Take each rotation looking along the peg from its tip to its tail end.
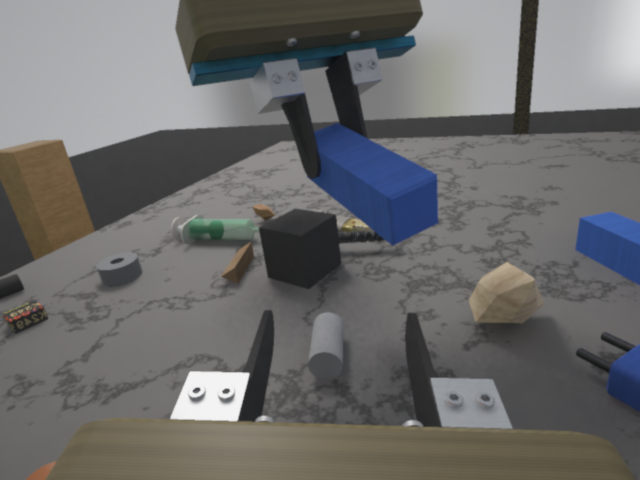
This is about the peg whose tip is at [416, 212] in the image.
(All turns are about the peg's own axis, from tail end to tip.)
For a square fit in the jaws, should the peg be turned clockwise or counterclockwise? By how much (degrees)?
Clockwise, 9°
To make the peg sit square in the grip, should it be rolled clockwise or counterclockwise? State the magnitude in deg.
Clockwise, 9°
